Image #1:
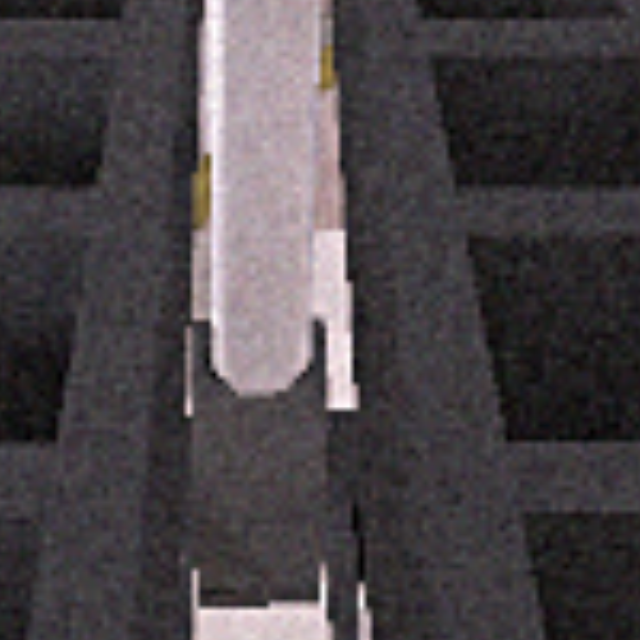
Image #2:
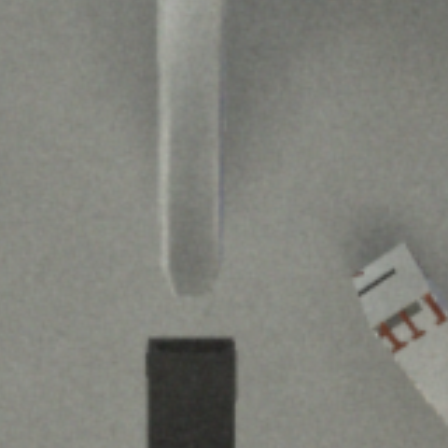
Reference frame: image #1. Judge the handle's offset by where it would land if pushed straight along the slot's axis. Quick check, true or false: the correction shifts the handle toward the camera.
False
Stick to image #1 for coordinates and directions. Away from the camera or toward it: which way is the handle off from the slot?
toward
